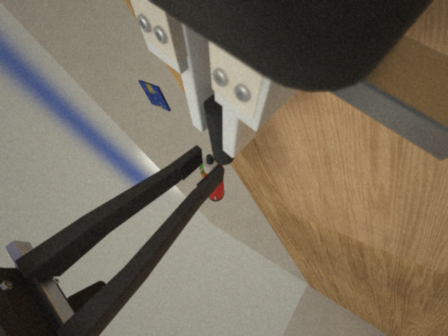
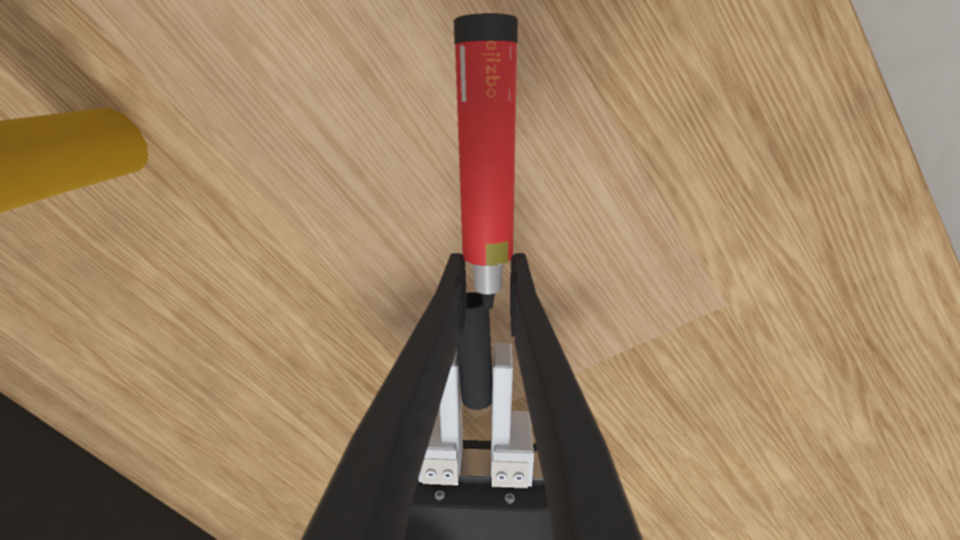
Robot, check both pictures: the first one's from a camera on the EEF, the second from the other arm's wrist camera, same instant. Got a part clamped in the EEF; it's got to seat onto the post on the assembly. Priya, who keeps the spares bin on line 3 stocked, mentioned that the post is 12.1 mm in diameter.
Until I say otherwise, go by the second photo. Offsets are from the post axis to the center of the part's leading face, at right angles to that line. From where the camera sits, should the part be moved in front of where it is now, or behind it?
in front

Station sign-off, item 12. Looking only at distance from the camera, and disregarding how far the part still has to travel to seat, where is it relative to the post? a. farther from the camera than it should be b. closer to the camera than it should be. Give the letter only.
a

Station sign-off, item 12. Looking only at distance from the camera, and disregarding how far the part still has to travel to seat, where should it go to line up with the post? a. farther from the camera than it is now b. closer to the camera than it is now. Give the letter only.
b

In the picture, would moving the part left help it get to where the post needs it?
No

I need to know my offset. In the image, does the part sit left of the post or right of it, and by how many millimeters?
Left of it, 7.2 mm

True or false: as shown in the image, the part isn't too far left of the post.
False

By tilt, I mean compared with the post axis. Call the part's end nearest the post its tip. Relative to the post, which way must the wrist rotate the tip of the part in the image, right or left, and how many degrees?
Right, 2.2 degrees

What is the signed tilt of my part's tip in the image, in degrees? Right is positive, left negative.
-2.2°

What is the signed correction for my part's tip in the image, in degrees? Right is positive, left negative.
2.2°
